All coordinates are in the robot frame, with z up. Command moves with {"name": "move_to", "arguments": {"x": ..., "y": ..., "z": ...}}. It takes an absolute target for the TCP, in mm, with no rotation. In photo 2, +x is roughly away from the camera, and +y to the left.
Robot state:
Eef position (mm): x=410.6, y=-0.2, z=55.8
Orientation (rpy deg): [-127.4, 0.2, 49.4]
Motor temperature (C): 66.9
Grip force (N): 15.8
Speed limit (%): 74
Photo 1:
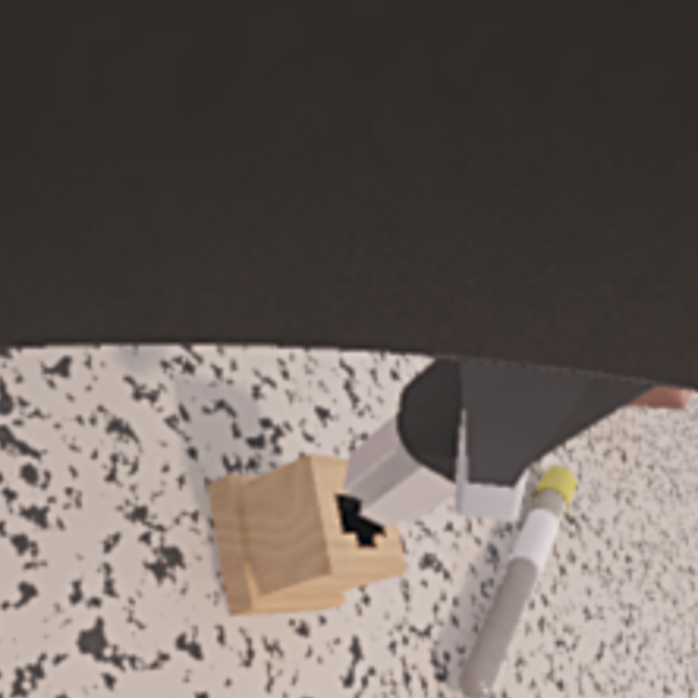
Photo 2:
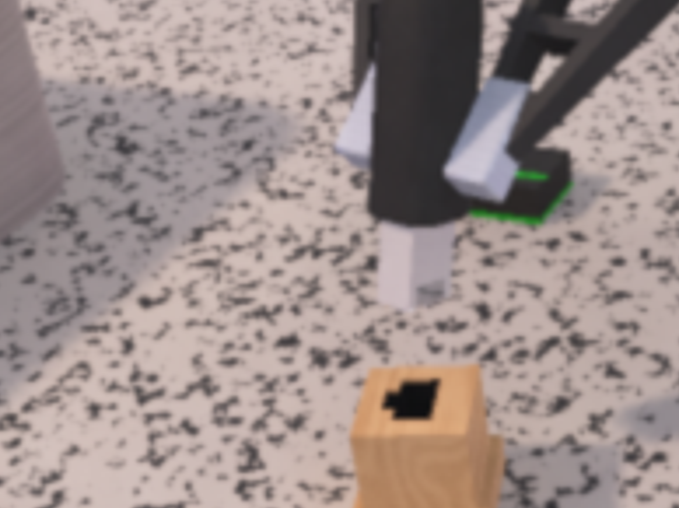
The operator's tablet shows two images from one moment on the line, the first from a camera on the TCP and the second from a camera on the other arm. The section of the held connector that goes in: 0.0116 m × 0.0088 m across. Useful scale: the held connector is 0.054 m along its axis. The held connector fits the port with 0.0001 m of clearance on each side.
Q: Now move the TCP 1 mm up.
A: {"name": "move_to", "arguments": {"x": 410.6, "y": -0.2, "z": 56.8}}
